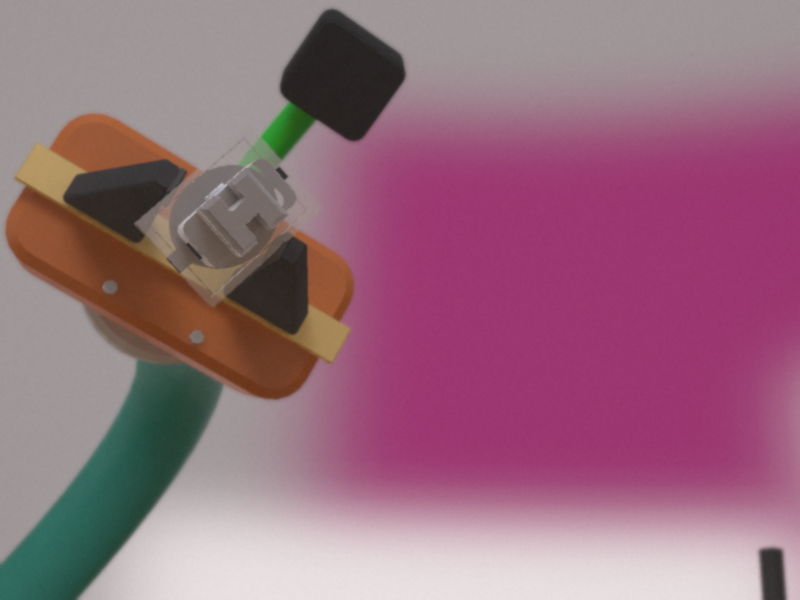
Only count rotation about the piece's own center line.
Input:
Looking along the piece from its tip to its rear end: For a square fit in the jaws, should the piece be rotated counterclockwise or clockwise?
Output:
counterclockwise
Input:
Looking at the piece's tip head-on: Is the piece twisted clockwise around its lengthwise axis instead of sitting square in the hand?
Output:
yes
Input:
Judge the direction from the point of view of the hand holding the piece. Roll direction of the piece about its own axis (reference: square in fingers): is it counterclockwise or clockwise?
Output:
counterclockwise
